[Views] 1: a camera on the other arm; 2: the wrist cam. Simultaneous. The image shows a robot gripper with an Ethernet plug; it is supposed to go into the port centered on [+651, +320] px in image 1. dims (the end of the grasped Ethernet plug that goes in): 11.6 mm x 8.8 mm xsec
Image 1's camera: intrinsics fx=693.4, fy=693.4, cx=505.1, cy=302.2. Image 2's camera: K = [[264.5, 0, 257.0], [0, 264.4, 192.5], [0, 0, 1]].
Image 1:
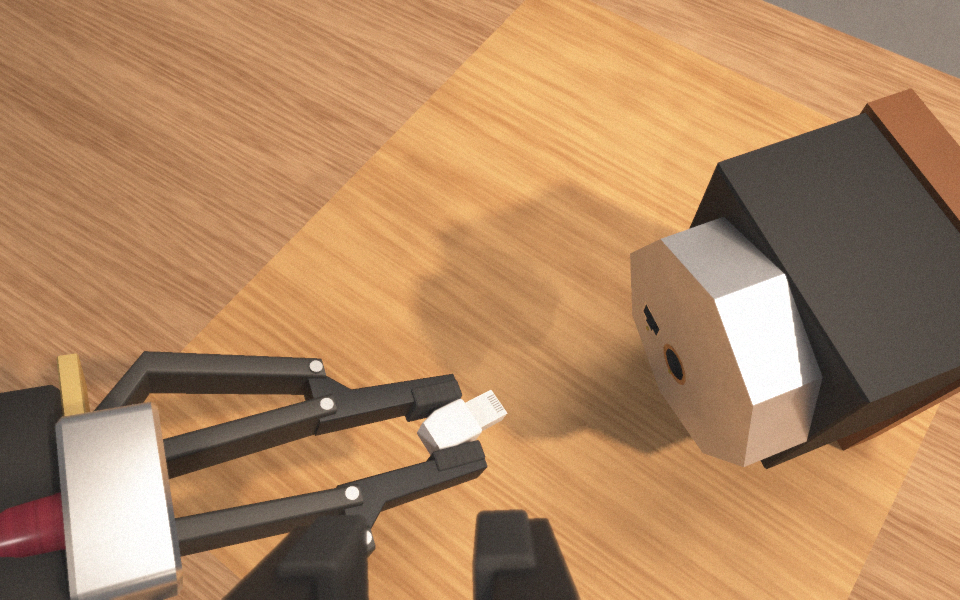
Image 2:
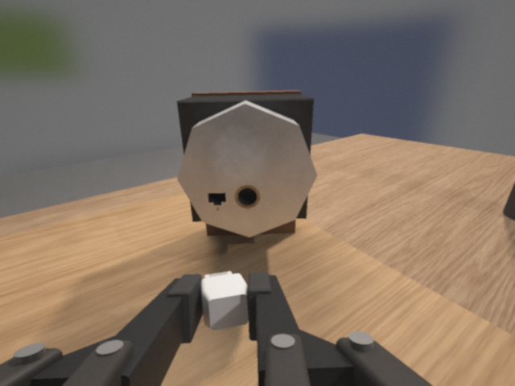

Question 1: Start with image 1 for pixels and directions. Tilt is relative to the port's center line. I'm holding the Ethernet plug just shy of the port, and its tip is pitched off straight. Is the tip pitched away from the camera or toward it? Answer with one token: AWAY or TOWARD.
AWAY
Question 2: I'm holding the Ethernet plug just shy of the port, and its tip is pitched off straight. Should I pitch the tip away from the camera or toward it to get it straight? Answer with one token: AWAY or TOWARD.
TOWARD
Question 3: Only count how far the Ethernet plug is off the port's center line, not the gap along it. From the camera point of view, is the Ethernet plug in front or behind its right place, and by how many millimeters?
Behind, 6.0 mm
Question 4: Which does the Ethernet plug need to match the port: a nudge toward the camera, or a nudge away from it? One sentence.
It needs a nudge toward the camera.
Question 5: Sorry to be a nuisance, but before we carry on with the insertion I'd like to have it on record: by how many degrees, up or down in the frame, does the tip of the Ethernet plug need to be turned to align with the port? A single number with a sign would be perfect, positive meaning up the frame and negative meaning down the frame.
-6°
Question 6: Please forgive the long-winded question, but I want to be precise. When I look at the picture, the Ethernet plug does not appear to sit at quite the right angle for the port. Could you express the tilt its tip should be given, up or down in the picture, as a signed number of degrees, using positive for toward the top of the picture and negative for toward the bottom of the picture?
-6°
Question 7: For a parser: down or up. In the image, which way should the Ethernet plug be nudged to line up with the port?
up
